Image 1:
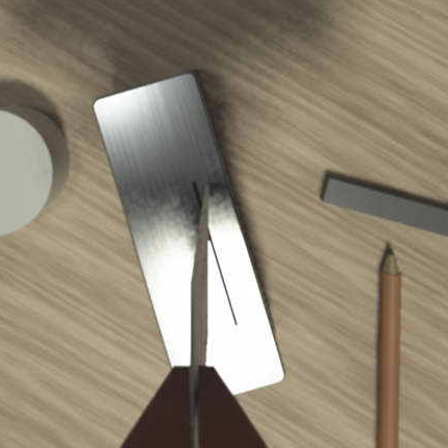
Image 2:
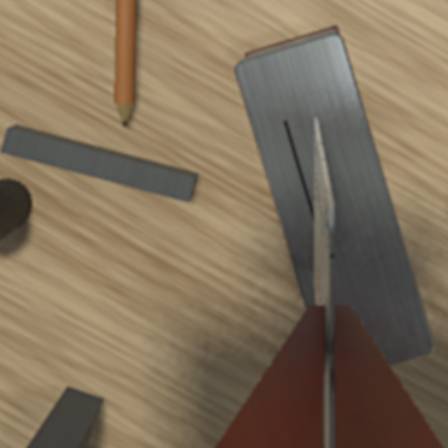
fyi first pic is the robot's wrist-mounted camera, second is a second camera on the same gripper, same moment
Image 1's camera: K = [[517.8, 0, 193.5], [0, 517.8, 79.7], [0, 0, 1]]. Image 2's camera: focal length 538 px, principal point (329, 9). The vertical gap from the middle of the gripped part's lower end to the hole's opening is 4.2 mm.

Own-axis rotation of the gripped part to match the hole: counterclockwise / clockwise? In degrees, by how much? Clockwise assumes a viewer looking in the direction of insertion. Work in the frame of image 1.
17° counterclockwise

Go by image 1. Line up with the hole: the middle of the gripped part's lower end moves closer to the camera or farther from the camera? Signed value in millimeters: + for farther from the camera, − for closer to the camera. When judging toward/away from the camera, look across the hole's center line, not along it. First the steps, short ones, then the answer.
Image 1: tip at (207, 260), hole at (215, 253)
Image 2: tip at (315, 197), hole at (307, 195)
Let g be the gap along the axis, d the offset away from image 1's camera, and s the offset to the right in image 1
s ≈ -2.8 mm
In image 1 it looks 2.0 mm out along the axis: 0.32 g + 0.95 d + 0.02 s = 2.0
In image 2 it looks 0.4 mm out along the axis: 0.32 g - 0.94 d + 0.08 s = 0.4
Solving: g = 4.2 mm, d = 0.8 mm
Answer: -0.8

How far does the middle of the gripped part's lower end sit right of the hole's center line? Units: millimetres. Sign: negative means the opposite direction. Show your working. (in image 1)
Tip at (207, 260), hole at (215, 253)
Gap along the axis ≈ 4.2 mm
Pushed straight in, it lands at (207, 256)
Its miss has a component of 7.9 px left
Scale that way ≈ 2.76 px/mm
Offset = 7.9 / 2.76 = 2.9 mm
Answer: -2.9

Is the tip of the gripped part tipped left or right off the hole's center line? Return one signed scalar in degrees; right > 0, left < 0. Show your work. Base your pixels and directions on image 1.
Tip at (207, 260)
50 mm back along its center line: (200, 330)
If it were straight, that would be at (207, 328)
The difference has a component of 7.2 px left
At about 3.88 px/mm, that's 7.2 / 3.88 = 1.9 mm
Its back end leans asin(1.9 / 50) = 2° that way, so its tip points right
Answer: 2
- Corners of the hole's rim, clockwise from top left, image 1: (192, 184), (196, 183), (237, 322), (234, 323)
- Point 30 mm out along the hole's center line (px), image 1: (216, 287)
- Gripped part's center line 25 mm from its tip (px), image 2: (318, 225)
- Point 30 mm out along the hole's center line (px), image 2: (305, 230)
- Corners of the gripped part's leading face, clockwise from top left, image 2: (314, 121), (316, 121), (316, 272), (314, 272)
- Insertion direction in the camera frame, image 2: [-0.02, 0.01, 1.00]
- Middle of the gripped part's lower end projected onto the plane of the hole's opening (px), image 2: (315, 193)

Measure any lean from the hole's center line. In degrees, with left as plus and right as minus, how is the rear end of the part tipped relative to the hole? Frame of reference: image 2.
-2°
